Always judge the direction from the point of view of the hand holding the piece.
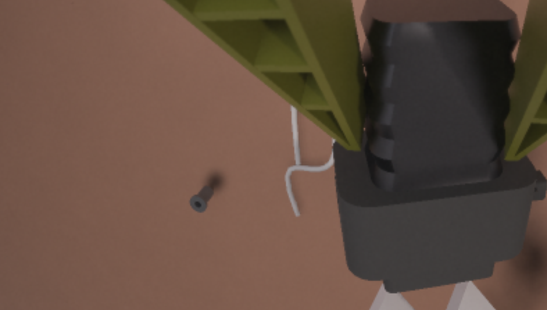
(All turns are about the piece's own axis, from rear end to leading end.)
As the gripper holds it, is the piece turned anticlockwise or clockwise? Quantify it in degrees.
17° anticlockwise
